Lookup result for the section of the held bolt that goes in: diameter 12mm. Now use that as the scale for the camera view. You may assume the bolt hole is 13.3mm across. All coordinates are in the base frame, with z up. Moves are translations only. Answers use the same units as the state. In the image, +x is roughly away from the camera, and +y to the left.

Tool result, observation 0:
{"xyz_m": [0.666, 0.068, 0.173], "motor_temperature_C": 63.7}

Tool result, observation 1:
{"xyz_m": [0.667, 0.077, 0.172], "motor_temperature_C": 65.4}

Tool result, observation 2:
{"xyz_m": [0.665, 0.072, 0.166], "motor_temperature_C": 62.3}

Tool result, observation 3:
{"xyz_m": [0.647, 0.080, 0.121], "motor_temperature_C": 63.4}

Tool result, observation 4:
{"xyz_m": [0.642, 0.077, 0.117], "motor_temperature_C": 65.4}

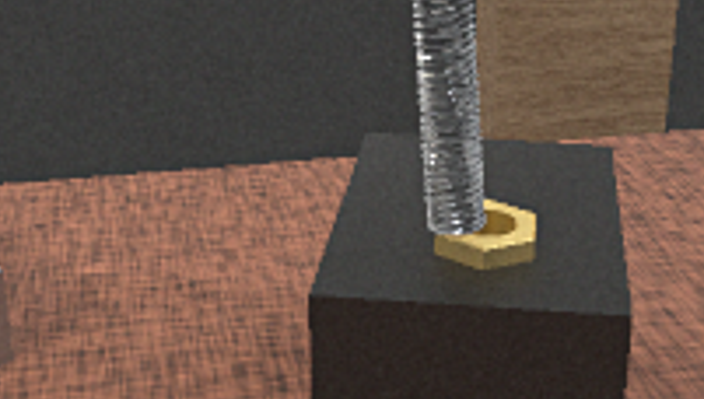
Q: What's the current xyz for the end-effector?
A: [0.642, 0.077, 0.117]

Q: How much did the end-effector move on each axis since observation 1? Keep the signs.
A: [-0.025, 0.000, -0.055]
